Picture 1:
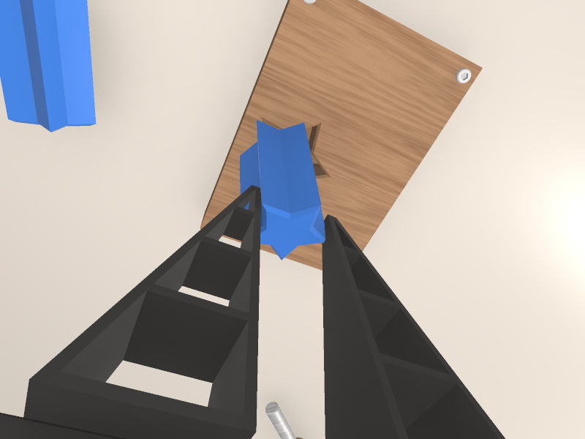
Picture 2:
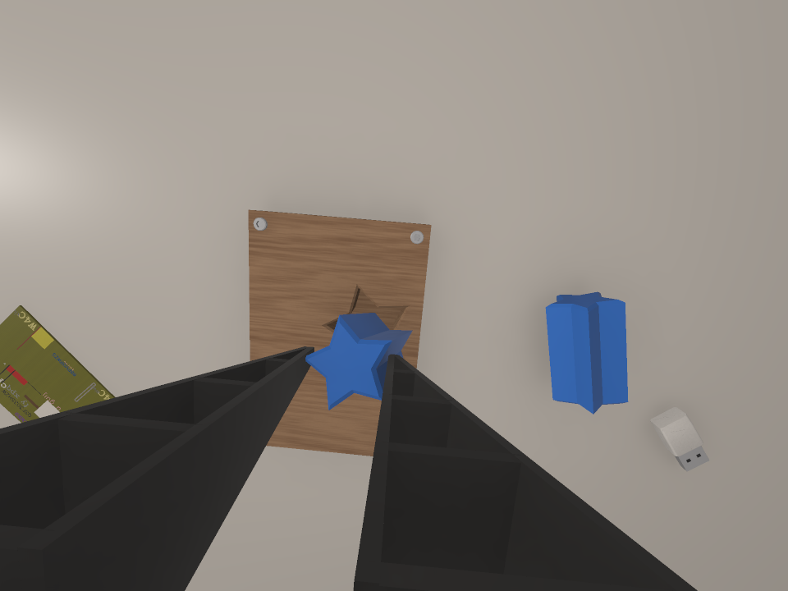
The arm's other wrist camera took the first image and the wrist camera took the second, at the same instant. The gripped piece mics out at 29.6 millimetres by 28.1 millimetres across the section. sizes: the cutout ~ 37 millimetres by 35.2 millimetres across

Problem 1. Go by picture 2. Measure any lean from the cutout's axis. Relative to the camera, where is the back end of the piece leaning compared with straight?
Toward the camera
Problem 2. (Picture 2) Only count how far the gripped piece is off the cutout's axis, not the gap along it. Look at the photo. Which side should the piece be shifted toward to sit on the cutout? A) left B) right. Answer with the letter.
A
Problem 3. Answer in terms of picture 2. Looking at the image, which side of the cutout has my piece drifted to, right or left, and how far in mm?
Right, 7.8 mm
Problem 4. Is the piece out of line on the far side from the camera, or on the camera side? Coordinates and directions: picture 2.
On the far side from the camera, 4.3 mm.
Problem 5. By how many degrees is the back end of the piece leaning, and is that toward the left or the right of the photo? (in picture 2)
12°, toward the left.
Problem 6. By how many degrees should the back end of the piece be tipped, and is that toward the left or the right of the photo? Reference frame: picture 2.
12°, toward the right.
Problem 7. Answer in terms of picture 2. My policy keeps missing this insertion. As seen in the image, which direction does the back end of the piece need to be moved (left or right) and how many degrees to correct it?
Right, 12 degrees
